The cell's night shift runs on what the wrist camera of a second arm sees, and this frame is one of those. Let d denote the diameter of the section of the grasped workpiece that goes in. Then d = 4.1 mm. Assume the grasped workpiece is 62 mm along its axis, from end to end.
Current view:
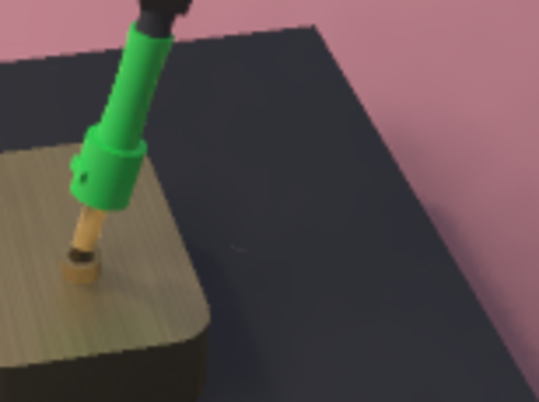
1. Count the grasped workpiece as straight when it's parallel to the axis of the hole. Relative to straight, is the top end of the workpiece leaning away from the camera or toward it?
It leans 9 degrees away from the camera.
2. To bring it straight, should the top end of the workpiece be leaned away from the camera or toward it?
Lean it 9 degrees toward the camera.
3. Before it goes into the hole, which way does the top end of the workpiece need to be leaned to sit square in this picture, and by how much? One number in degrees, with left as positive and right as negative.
16°
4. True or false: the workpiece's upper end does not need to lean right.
true
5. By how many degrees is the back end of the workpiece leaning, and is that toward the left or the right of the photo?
16°, toward the right.
